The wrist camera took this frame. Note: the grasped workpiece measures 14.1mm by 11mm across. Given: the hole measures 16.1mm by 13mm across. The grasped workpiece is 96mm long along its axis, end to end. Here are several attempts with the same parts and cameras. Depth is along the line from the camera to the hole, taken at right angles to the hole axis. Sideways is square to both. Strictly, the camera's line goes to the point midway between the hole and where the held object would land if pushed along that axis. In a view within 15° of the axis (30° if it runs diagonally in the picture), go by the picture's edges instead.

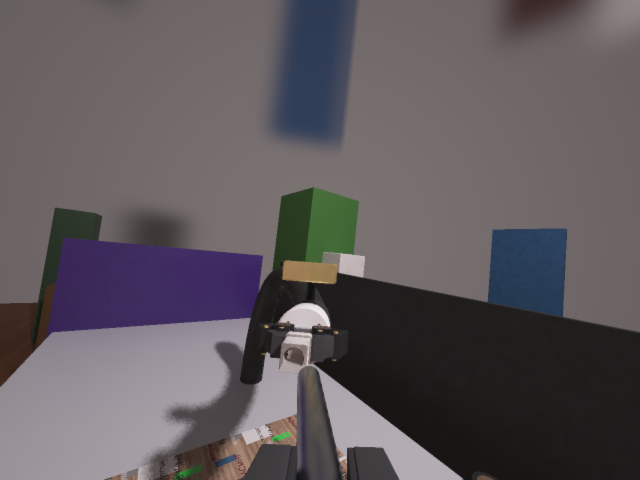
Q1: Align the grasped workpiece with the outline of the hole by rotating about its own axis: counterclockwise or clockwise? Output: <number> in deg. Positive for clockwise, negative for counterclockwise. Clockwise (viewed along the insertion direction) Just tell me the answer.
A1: 23
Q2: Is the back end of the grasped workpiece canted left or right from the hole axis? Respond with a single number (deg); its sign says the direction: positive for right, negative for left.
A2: 6
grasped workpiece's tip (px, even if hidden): x=308, y=377
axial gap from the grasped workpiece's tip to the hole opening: 30 mm

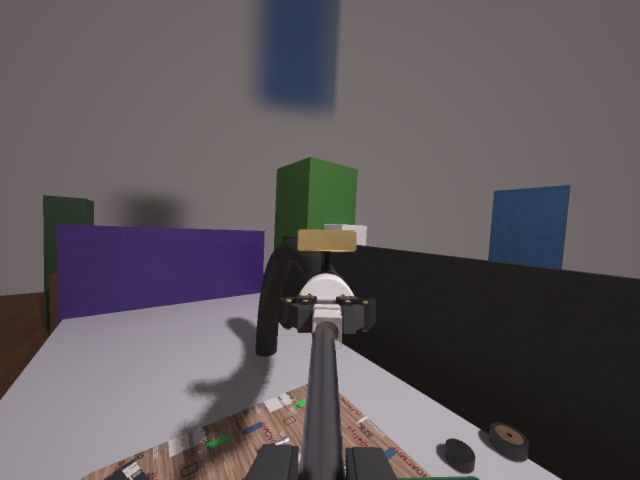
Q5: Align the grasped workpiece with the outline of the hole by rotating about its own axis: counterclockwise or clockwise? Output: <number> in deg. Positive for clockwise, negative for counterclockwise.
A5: -21
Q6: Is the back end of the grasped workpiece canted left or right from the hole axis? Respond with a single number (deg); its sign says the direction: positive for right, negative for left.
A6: 0
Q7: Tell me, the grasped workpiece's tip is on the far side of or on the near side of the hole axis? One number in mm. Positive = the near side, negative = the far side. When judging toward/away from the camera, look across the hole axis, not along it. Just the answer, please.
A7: 1
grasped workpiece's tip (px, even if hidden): x=323, y=336
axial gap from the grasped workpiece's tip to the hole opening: 12 mm

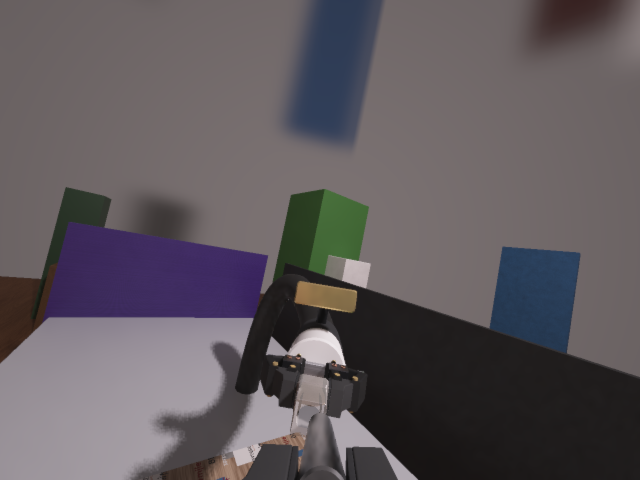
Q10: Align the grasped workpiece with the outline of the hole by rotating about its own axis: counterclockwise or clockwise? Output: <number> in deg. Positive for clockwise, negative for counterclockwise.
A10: 9
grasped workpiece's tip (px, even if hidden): x=320, y=427
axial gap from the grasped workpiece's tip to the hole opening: 8 mm

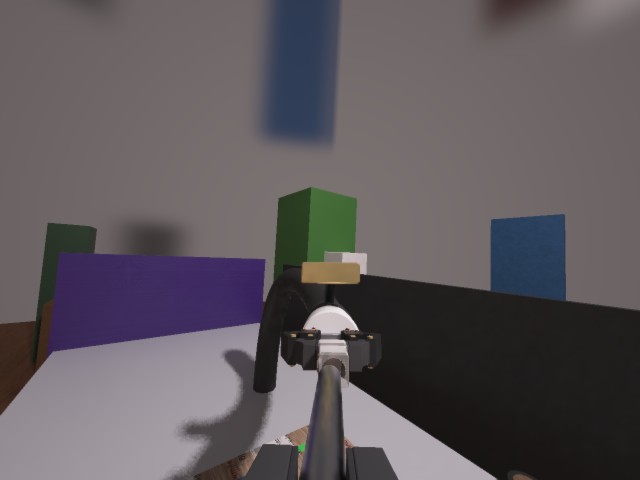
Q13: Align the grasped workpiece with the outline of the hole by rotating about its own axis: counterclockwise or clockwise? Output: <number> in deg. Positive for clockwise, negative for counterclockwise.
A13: 7
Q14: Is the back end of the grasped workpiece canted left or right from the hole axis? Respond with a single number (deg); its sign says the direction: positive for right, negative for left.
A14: -3
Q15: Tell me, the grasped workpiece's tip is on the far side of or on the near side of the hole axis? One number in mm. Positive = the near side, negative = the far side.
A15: 0
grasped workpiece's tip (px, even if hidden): x=329, y=376
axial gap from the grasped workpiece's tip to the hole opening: 10 mm

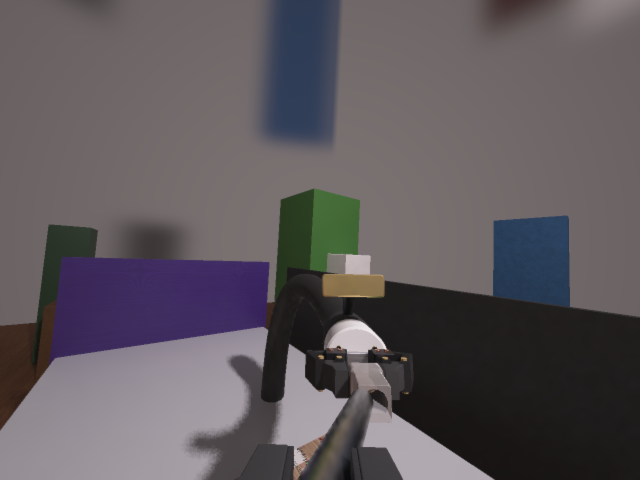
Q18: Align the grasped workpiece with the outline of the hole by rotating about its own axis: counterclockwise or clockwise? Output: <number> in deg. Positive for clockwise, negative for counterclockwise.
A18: -12
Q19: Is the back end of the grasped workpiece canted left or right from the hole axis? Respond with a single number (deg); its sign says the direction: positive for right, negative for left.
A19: -11
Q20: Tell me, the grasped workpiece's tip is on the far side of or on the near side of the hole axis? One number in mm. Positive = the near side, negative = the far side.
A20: 5
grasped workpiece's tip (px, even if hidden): x=361, y=402
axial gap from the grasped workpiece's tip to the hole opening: 2 mm

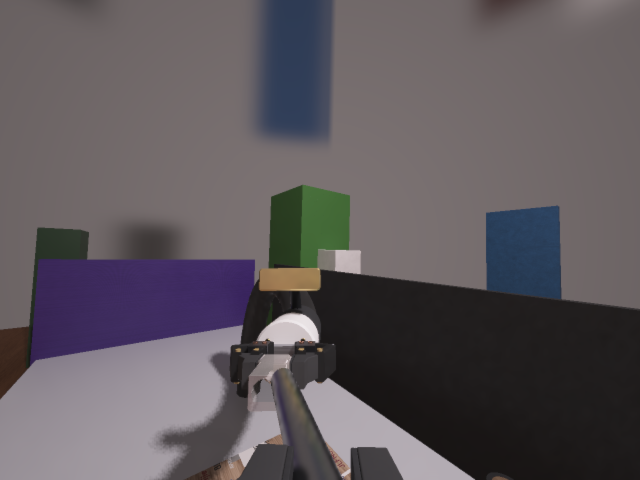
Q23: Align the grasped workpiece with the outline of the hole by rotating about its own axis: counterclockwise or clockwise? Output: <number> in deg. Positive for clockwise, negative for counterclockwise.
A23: 18
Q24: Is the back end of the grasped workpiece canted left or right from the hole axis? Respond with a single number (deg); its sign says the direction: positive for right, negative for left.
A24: 15
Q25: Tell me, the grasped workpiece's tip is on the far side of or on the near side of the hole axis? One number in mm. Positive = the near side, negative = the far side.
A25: 13
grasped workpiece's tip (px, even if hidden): x=282, y=379
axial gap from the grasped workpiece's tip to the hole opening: 2 mm

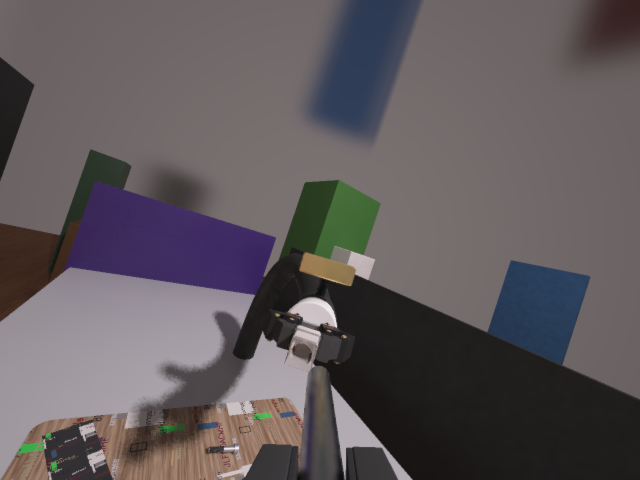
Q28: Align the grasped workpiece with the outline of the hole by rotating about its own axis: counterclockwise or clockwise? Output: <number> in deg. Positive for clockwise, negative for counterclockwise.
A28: 19
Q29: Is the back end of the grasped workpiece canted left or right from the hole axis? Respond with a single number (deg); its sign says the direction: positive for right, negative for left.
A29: 2
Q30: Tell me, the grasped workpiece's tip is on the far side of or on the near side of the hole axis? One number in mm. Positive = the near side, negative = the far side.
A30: -2
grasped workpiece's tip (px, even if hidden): x=318, y=377
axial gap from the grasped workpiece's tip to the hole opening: 29 mm

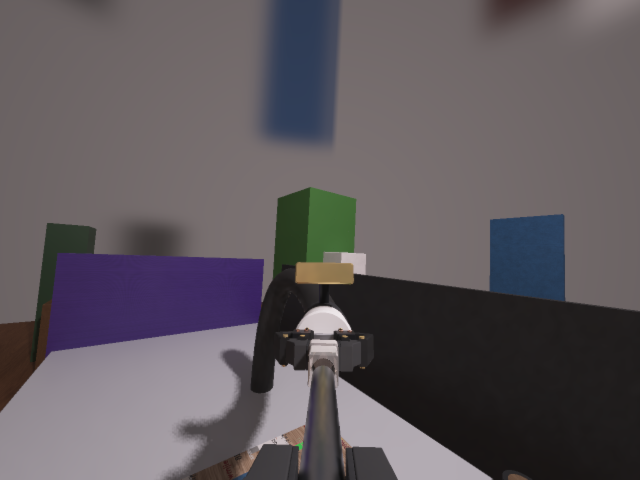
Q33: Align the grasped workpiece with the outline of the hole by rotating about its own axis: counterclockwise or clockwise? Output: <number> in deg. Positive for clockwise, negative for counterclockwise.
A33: 0
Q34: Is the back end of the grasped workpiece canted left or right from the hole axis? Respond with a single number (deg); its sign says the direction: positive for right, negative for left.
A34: 0
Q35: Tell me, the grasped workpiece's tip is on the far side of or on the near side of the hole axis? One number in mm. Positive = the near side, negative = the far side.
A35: 0
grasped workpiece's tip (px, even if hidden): x=323, y=377
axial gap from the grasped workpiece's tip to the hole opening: 11 mm
